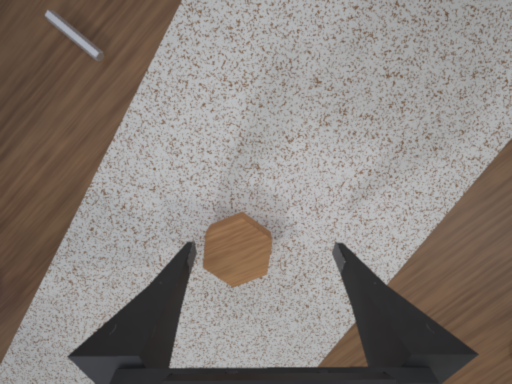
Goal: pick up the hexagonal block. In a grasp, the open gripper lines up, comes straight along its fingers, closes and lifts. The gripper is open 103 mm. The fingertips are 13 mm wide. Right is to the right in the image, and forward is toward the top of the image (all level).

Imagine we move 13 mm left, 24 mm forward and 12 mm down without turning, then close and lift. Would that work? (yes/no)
no
